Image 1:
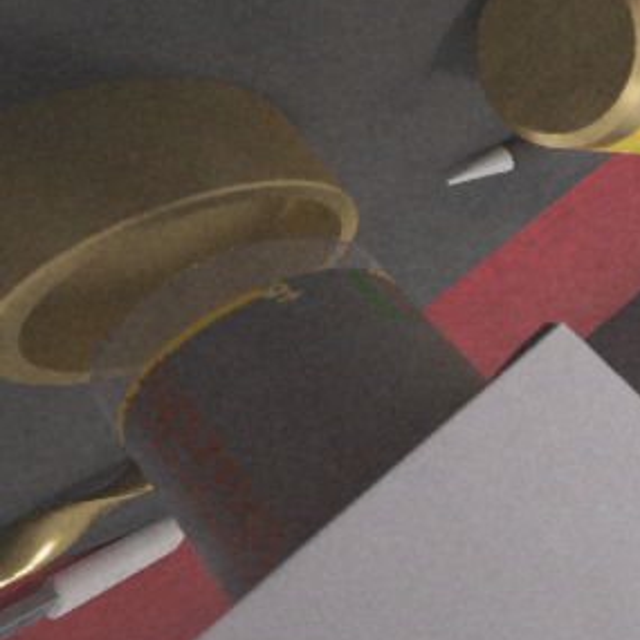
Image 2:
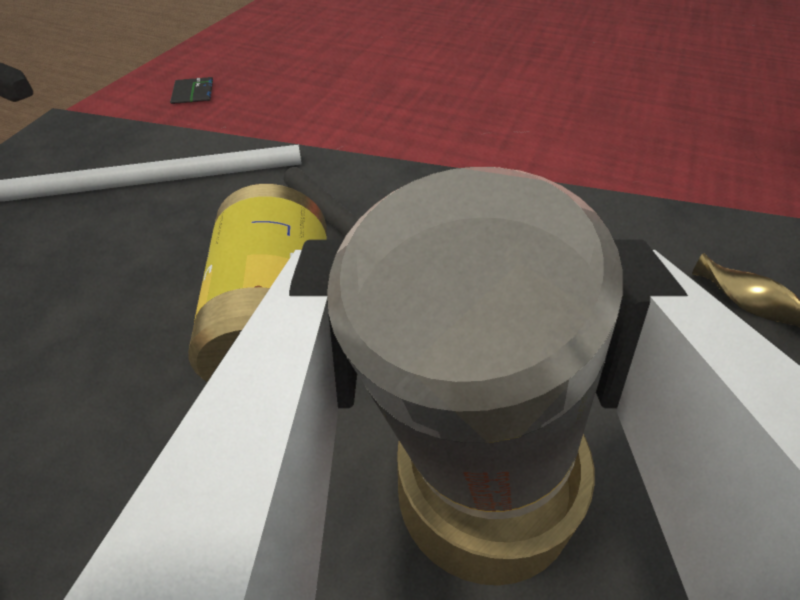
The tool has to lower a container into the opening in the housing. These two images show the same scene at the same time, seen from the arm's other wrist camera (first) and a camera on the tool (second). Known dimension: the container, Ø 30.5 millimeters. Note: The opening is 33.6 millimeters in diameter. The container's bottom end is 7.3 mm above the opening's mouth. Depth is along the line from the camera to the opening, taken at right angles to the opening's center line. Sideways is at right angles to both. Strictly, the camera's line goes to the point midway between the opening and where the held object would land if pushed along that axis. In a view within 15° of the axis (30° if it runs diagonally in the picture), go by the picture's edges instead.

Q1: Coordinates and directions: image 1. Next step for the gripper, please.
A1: Tilt the container's rear end 15° away from the camera, pivoting on its leading end. Shift the container 1.1 mm left. Then slide it straight in.
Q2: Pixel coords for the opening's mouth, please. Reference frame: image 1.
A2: (208, 283)
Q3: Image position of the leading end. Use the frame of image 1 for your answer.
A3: (250, 319)
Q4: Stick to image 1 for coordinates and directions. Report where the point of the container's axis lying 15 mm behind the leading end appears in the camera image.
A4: (315, 399)
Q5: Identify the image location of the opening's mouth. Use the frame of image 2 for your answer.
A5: (494, 454)
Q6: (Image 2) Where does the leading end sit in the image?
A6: (492, 435)
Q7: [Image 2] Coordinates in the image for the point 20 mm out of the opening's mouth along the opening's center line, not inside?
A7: (509, 400)
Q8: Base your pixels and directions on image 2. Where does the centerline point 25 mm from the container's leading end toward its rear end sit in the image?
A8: (484, 382)
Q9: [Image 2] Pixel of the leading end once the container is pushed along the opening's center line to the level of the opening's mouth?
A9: (487, 453)
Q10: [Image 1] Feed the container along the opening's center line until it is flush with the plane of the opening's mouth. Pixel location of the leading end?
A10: (216, 276)
